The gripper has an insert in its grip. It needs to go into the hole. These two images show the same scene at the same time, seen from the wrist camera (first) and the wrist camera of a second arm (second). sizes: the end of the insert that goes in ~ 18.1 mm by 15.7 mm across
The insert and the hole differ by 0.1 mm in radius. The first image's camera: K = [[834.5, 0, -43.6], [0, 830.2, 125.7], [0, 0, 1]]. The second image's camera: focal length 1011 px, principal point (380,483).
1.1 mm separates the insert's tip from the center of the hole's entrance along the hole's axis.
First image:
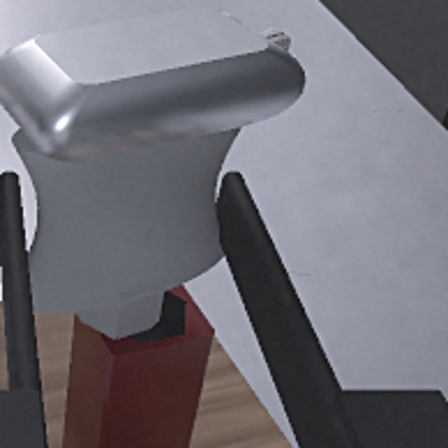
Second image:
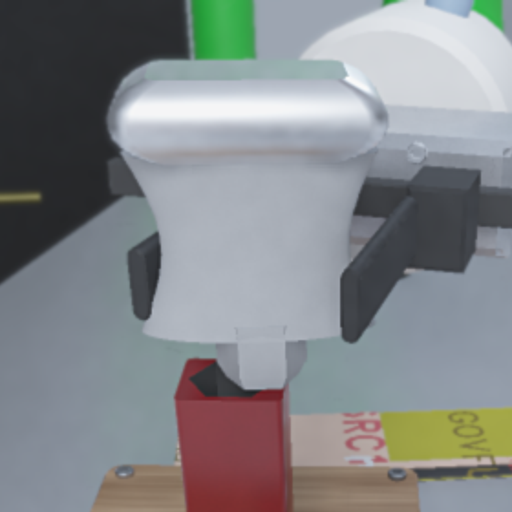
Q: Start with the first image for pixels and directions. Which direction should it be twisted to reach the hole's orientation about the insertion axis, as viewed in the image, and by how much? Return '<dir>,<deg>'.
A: clockwise,6
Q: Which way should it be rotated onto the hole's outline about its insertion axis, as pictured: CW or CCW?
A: CW
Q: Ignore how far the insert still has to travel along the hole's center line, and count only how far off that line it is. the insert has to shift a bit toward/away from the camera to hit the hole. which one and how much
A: away, 3.0 mm
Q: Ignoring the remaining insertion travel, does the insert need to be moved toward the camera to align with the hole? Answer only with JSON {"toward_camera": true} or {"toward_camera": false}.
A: {"toward_camera": false}
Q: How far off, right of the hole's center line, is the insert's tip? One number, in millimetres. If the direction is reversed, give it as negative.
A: -5.4
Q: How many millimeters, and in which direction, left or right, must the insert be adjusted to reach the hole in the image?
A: 5.4 mm, right
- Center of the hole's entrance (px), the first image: (143,310)
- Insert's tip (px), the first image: (114,311)
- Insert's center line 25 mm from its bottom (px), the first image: (128,210)
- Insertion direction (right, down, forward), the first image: [0.01, 0.84, 0.54]
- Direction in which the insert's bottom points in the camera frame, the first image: [0.01, 0.84, 0.54]
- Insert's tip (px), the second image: (263,374)
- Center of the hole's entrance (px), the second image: (232,378)
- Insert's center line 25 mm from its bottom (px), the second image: (257,256)
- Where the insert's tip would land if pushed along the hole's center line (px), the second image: (263,379)
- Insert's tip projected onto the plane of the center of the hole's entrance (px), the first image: (114,315)
